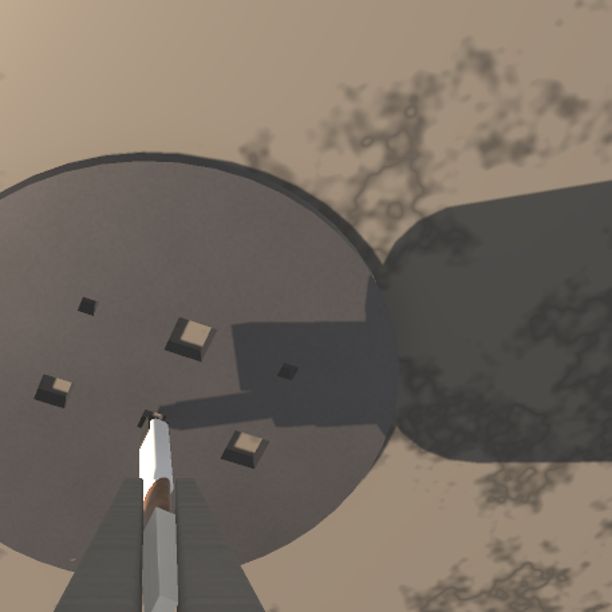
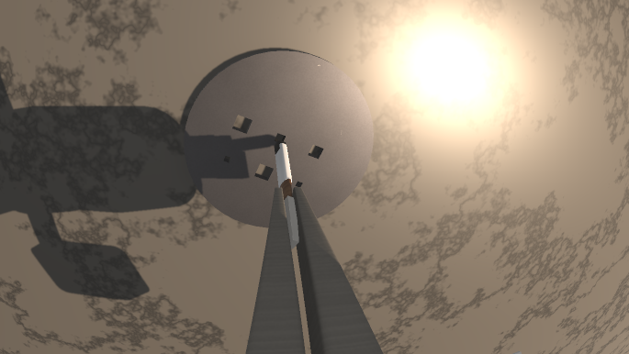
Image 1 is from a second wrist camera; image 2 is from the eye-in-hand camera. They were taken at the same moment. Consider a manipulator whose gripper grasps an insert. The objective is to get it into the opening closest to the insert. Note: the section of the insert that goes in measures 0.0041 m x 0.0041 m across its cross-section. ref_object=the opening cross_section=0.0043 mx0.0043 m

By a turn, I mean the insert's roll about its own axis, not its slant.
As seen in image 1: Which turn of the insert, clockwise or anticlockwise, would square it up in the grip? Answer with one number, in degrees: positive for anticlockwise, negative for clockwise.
25
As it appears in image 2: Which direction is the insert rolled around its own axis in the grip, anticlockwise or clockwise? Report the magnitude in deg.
clockwise, 25 degrees
